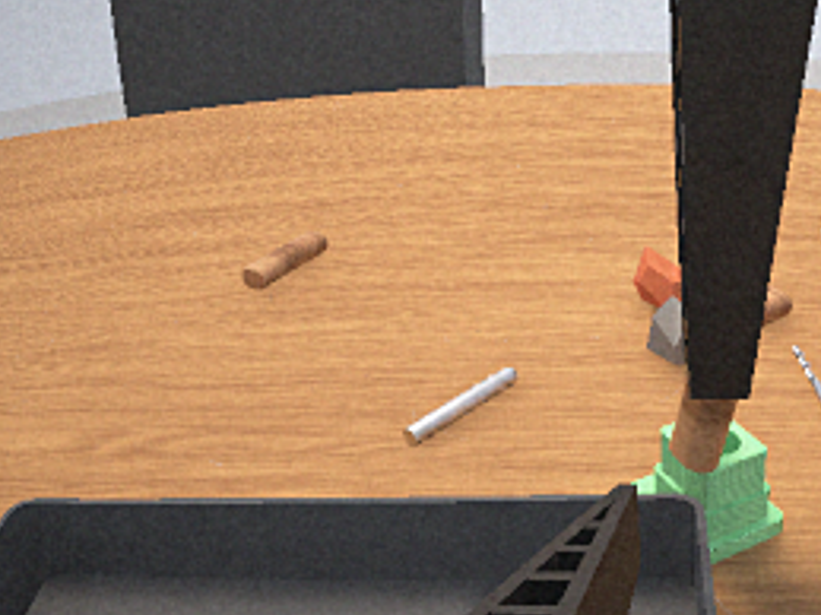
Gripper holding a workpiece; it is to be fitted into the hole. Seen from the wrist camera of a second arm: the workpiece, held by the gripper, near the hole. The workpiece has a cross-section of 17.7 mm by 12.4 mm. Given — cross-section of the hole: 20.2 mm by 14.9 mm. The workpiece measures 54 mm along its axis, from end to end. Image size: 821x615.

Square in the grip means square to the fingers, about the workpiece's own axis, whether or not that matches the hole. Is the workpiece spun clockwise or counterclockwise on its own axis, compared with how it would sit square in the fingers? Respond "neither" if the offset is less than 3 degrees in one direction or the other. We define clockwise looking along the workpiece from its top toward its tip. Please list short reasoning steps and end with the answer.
Across its tip, its midline runs from (678, 460) to (706, 453)
Square in the fingers, that would run from (675, 454) to (710, 459)
So it's rolled about 31° counterclockwise
Final answer: counterclockwise
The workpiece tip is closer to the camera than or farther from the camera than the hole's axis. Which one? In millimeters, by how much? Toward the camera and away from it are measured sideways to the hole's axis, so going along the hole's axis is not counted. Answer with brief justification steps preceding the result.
Tip at (692, 456), hole at (713, 438)
Gap along the axis ≈ 1.8 mm
Pushed straight in, it lands at (692, 461)
Its miss has a component of 24.4 px closer to the camera
Scale that way ≈ 1.86 px/mm
Offset = 24.4 / 1.86 = 13.1 mm
Final answer: 13.1 mm closer
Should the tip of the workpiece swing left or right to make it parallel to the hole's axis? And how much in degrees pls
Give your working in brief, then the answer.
Tip at (692, 456)
20 mm back along its center line: (708, 403)
If it were straight, that would be at (694, 401)
The difference has a component of 14.1 px right
At about 3.42 px/mm, that's 14.1 / 3.42 = 4.1 mm
Its top leans asin(4.1 / 20) = 12° that way, so its tip points left
Final answer: 12 degrees right
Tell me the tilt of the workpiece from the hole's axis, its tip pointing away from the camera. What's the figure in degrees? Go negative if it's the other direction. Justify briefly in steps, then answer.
Tip at (692, 456)
20 mm back along its center line: (708, 403)
If it were straight, that would be at (694, 401)
The difference has a component of 0.6 px closer to the camera
At about 1.83 px/mm, that's 0.6 / 1.83 = 0.3 mm
Its top leans asin(0.3 / 20) = 1° that way, so its tip points farther from the camera
Final answer: 1
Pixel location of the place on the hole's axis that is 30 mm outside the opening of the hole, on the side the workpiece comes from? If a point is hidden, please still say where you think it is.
(716, 355)
